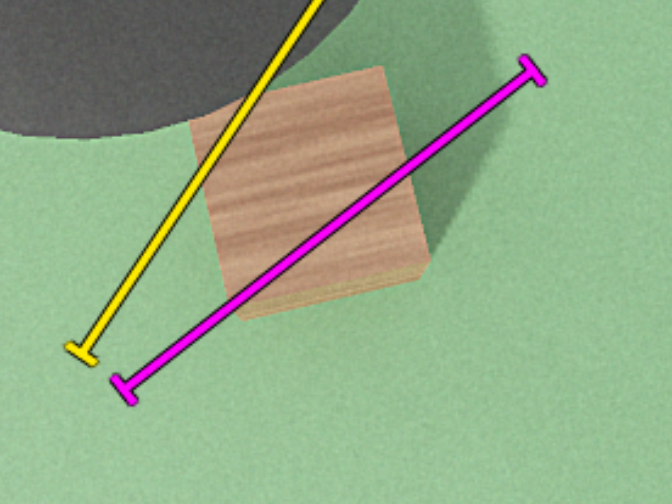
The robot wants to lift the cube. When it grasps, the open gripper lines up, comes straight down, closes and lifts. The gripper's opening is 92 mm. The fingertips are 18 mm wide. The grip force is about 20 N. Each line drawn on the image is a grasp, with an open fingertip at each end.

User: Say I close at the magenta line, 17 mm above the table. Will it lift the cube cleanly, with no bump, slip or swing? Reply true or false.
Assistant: true
